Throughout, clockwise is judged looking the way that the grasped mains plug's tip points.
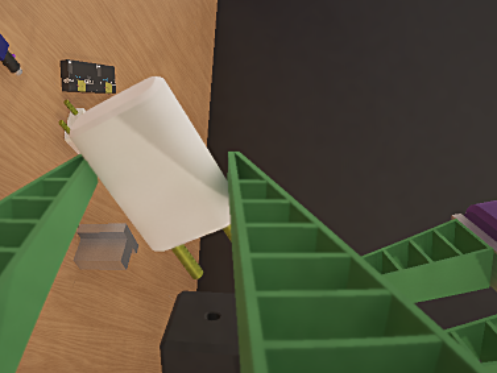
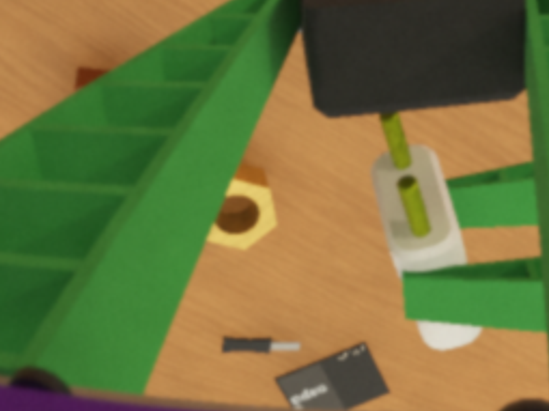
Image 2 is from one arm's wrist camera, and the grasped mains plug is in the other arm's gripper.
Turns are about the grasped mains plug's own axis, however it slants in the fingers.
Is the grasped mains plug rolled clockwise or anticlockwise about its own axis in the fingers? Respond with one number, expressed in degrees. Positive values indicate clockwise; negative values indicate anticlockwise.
5
